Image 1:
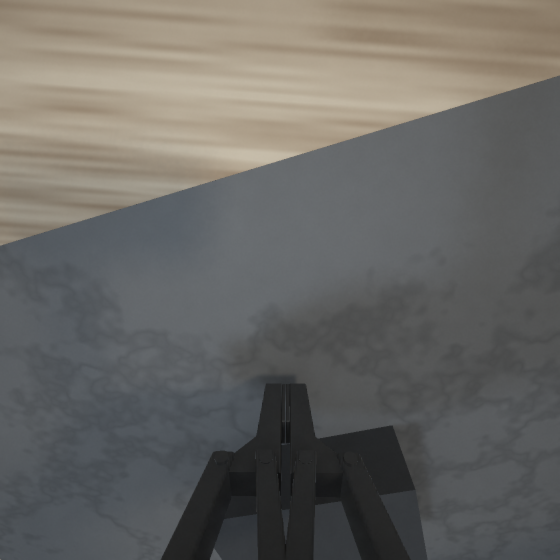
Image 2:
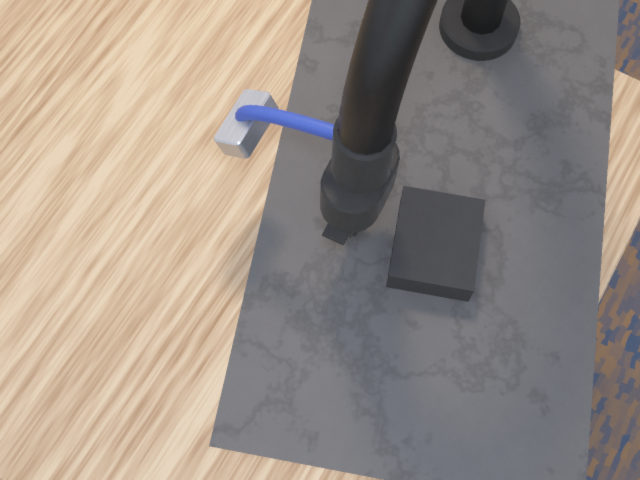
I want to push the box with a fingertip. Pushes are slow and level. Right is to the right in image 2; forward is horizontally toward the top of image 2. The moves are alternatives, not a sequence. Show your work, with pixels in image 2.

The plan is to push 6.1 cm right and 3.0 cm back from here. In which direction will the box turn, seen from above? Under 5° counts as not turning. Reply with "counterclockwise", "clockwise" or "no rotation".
Center of mass: (435, 243)
Path: (353, 227) to (414, 254)
Looking along the push, its line passes 1.8 cm right of the center of mass.
Pushing on the right turns it counterclockwise.
Answer: counterclockwise

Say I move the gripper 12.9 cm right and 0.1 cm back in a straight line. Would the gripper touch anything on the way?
Path of the gripper's tip: (353, 227) to (478, 228)
Height above the table: 0.9 cm to 0.9 cm
After 3.4 cm, a finger hits the box at (399, 211).
Answer: Yes

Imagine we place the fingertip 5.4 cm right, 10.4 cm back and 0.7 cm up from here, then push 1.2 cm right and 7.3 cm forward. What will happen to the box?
Center of mass: (435, 243)
Path: (410, 322) to (419, 252)
Looking along the push, its line passes 1.5 cm left of the center of mass.
Pushing on the left turns it clockwise.
Answer: It slides, and turns clockwise by about 20° (seen from above).
